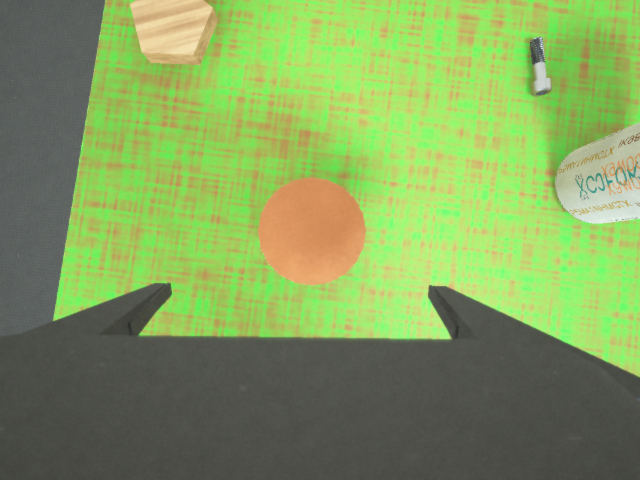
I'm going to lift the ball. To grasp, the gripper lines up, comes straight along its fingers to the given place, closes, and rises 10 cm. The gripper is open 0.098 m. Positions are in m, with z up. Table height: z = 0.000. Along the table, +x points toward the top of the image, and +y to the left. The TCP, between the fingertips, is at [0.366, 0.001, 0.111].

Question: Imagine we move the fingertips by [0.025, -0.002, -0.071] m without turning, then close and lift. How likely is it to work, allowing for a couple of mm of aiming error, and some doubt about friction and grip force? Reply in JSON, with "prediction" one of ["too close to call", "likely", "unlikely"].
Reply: {"prediction": "likely"}

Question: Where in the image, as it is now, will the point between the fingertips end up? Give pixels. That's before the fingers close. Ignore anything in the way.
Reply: [311, 234]

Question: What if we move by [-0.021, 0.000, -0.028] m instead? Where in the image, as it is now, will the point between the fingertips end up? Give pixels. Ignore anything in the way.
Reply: [303, 330]

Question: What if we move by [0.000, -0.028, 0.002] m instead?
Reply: [371, 290]

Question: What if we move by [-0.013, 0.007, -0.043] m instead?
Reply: [291, 308]

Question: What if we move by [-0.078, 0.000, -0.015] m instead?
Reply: [301, 475]
